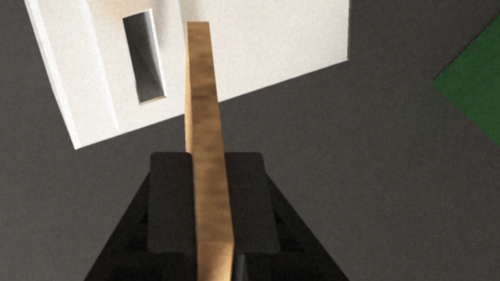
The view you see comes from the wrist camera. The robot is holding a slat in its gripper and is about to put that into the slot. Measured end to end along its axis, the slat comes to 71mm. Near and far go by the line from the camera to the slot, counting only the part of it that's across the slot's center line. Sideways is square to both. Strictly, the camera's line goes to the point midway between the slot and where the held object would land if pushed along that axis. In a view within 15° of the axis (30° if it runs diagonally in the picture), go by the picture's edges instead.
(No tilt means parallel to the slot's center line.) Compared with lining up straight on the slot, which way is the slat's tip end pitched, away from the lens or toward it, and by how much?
Away from the lens, 12°
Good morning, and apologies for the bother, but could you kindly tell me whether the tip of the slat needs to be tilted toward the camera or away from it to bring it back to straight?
Toward
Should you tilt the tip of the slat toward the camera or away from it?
toward
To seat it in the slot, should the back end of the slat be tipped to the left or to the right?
right
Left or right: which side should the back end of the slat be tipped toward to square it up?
Right
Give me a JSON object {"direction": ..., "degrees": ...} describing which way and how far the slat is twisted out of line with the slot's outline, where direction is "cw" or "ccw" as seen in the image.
{"direction": "cw", "degrees": 10}
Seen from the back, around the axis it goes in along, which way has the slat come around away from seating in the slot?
Clockwise
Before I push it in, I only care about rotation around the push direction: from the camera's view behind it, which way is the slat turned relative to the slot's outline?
Clockwise
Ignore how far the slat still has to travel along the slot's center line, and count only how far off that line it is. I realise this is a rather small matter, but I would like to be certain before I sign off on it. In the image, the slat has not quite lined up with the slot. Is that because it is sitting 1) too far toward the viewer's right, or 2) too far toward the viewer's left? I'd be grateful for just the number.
1
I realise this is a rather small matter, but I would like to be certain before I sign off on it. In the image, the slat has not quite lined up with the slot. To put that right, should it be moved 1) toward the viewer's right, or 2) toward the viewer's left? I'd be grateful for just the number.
2
